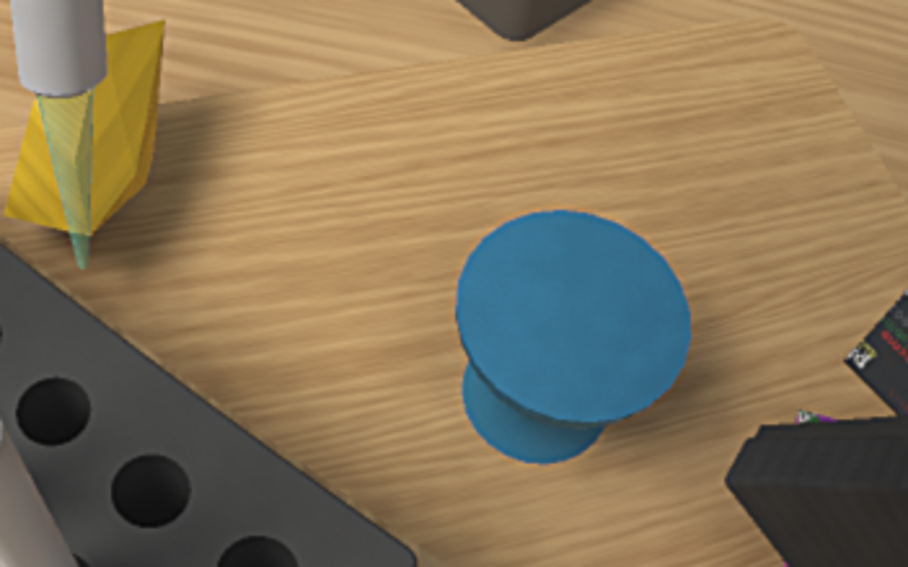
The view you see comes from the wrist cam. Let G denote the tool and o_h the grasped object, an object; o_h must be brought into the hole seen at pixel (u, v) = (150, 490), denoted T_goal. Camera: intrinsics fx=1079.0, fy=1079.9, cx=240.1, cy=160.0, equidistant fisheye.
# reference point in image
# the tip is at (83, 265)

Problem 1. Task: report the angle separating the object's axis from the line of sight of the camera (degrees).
51

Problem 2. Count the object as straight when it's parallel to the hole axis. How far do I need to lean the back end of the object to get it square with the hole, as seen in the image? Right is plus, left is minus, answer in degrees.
-6°

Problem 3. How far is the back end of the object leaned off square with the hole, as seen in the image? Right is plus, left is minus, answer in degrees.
6°

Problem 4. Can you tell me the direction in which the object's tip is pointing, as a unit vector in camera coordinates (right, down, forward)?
[0.00, 0.83, 0.56]

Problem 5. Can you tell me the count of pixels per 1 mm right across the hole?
6.7

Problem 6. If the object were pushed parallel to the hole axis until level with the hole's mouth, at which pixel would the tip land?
(132, 443)

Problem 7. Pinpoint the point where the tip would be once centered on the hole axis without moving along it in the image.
(106, 325)

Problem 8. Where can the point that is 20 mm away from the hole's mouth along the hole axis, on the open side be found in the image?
(135, 437)

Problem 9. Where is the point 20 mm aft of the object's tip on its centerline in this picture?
(67, 112)

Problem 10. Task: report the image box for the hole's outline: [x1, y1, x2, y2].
[110, 454, 190, 528]

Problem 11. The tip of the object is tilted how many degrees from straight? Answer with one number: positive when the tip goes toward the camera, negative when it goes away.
+17°

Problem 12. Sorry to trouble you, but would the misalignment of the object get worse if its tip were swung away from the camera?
No

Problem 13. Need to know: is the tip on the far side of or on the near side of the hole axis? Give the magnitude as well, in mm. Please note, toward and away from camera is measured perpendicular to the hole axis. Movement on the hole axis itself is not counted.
8.3 mm to the far side

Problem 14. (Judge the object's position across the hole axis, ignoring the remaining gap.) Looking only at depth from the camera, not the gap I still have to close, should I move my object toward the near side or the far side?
Toward the near side.

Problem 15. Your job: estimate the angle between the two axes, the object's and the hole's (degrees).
18
